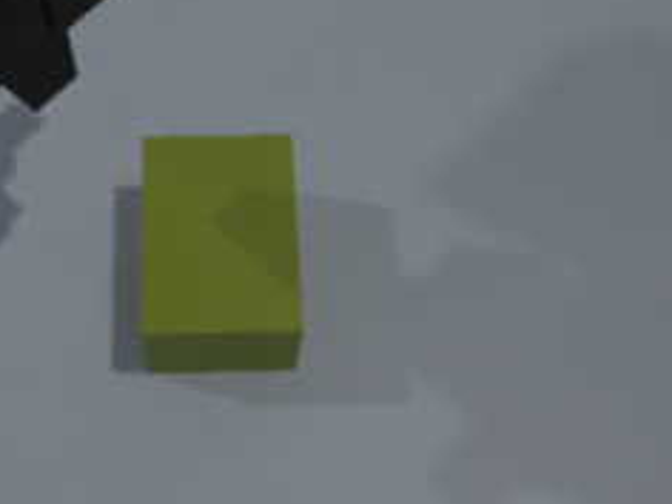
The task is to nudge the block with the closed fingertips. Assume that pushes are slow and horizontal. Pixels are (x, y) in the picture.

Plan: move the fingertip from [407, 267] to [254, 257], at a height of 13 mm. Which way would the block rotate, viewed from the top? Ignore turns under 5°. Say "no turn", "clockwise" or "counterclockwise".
no turn
